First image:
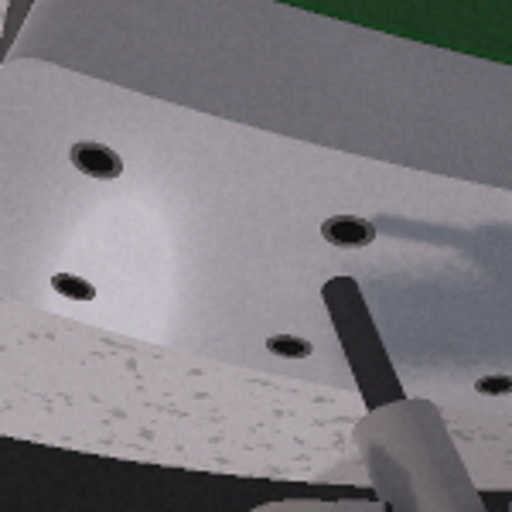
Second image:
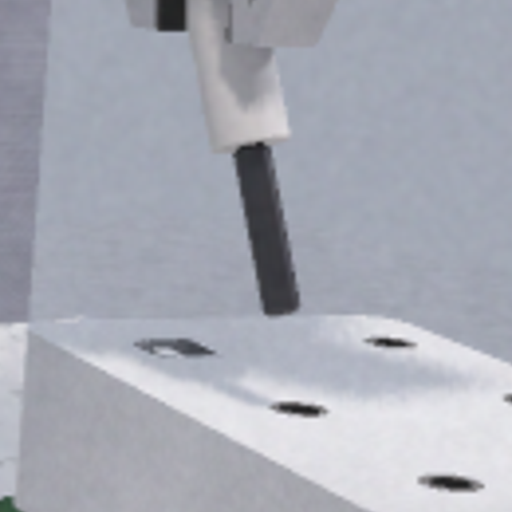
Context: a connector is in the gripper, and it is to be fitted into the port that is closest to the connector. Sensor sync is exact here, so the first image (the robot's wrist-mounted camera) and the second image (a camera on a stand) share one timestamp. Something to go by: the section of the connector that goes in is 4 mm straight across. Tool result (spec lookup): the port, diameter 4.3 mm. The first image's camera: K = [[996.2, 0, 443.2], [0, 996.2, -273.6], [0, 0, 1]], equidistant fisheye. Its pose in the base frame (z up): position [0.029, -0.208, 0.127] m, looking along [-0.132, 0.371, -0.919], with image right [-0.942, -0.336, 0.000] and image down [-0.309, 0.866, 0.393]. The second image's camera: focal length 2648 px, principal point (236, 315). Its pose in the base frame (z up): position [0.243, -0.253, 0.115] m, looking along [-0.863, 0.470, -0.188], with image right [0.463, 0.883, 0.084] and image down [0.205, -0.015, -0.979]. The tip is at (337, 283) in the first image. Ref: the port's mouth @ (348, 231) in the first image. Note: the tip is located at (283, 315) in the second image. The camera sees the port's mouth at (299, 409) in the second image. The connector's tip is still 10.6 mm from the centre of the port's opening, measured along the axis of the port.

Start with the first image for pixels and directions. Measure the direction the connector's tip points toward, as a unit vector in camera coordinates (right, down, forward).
[-0.36, -0.37, 0.85]
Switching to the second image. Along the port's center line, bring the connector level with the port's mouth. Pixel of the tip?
(274, 414)
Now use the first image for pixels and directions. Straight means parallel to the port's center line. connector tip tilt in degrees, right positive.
-21
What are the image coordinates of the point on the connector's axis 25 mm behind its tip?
(420, 480)
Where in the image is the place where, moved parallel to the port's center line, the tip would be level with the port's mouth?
(344, 209)
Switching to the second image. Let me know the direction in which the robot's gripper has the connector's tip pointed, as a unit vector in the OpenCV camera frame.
[0.19, 0.98, -0.07]
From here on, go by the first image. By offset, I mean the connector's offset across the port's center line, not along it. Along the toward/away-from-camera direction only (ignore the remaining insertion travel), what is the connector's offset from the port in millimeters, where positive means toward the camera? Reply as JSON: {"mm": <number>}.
{"mm": 4}
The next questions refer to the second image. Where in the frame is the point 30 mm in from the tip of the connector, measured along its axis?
(229, 33)
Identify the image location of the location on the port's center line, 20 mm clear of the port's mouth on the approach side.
(316, 222)
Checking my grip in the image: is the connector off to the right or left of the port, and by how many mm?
Left, 3 mm
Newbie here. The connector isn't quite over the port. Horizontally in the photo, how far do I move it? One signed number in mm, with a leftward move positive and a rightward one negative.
-3 mm
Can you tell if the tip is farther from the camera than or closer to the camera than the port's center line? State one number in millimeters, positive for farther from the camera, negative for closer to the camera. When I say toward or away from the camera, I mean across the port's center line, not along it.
-3
